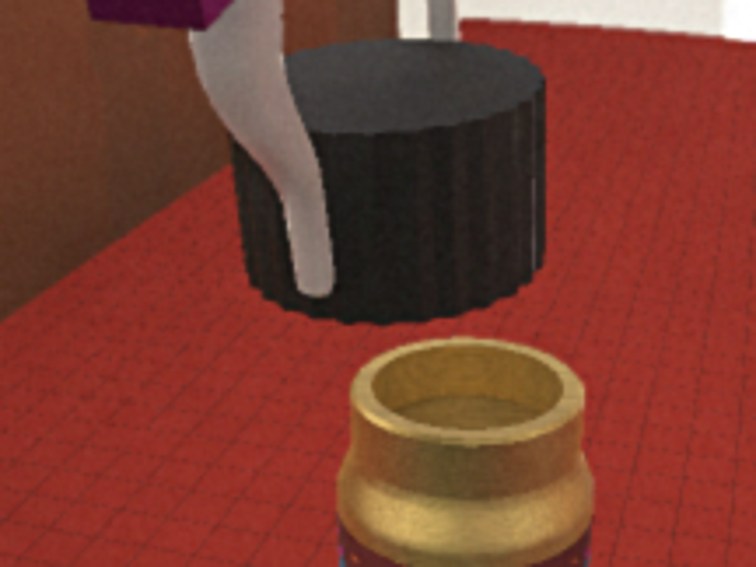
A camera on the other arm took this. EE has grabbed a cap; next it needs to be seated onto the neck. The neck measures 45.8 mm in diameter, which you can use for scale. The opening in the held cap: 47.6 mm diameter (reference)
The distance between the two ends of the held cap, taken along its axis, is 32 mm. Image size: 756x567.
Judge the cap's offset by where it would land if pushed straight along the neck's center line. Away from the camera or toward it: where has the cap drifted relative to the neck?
Toward it
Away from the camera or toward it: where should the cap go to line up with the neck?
Away from it
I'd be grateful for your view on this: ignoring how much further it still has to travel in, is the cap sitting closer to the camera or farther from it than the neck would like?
closer
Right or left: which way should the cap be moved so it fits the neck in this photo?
right
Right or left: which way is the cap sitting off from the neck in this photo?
left
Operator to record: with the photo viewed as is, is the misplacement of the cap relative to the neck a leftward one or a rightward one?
Leftward
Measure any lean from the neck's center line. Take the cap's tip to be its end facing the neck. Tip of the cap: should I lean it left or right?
Left.
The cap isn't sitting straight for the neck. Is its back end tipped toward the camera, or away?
Toward
